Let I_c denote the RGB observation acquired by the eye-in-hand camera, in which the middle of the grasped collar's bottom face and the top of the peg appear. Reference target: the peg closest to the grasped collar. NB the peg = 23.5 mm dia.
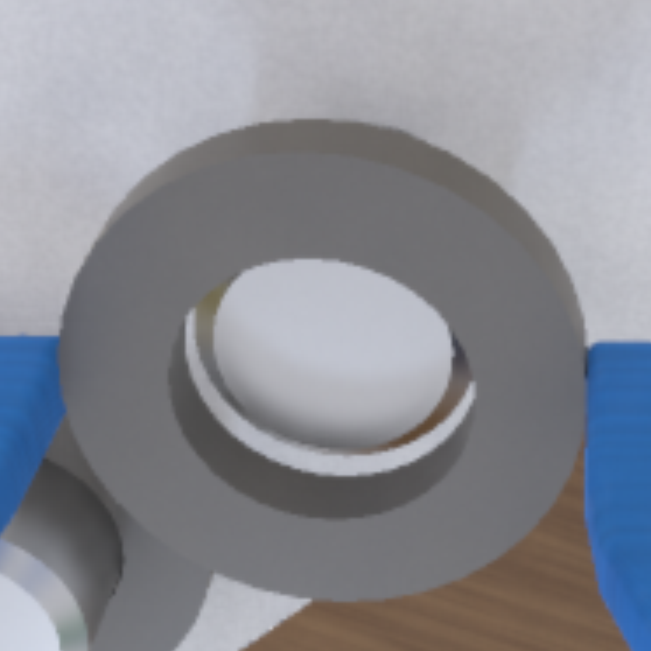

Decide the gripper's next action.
It's lined up and straight, so guide it straight on.
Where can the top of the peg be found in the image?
(332, 350)
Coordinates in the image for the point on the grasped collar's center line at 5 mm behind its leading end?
(323, 387)
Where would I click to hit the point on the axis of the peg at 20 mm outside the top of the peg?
(293, 495)
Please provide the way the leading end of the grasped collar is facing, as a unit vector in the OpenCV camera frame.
[0.06, -0.54, 0.84]
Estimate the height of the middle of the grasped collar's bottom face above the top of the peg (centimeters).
0.02
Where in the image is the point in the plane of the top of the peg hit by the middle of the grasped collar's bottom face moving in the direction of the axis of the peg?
(333, 353)
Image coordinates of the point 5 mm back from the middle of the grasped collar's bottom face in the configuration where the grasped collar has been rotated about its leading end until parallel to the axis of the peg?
(323, 387)
